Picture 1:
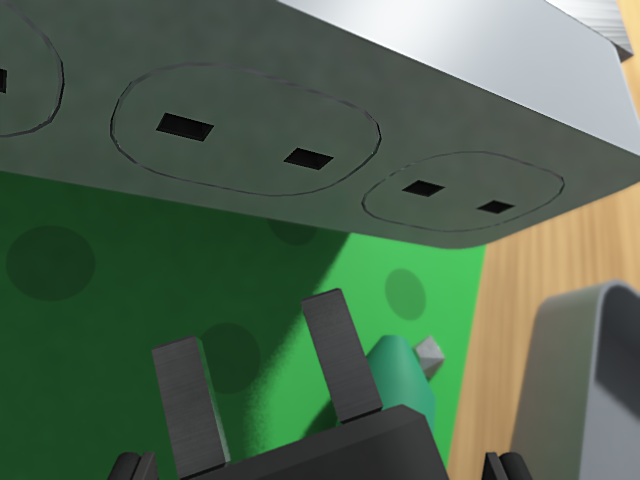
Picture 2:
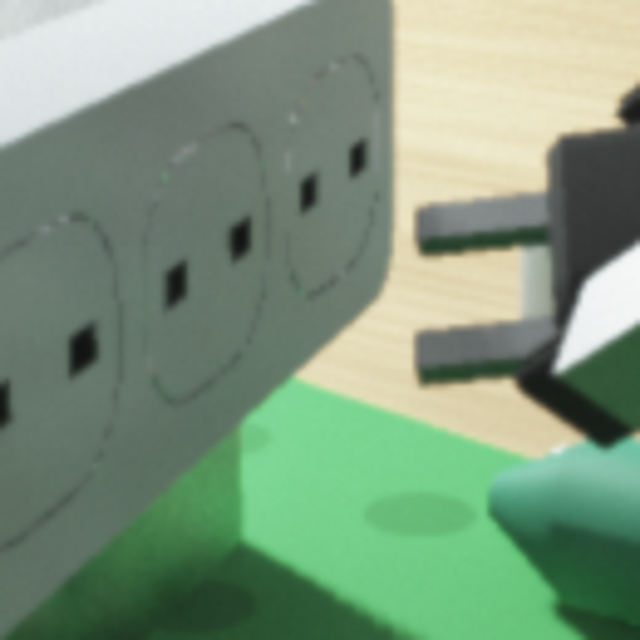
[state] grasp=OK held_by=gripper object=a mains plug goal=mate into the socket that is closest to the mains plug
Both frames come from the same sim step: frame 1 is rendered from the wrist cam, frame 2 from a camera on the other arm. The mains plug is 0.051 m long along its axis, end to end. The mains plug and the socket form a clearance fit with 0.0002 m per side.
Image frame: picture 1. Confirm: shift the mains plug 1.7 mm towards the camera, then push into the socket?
Not yet. Swing the mains plug's tail end 15 degrees left and 2 degrees away from the camera, pivoting on its tip. Roll it 32 degrees clockwise, as seen from its tail end. Then make that move, and push it straight in.
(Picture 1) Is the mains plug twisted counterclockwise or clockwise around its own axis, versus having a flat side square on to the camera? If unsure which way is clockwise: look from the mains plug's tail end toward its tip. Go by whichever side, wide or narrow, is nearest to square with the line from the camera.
counterclockwise
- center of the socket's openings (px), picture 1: (251, 144)
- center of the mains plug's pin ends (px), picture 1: (249, 318)
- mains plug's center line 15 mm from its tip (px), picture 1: (278, 420)
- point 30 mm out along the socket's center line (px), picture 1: (252, 326)
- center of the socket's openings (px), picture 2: (209, 261)
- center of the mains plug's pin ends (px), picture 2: (415, 294)
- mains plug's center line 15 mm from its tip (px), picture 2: (532, 281)
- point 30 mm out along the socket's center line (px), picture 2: (425, 282)
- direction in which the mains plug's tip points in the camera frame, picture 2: [-0.98, 0.11, 0.18]
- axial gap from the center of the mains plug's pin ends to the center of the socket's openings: 28.5 mm
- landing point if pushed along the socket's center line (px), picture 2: (210, 273)
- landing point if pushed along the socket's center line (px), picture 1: (248, 150)
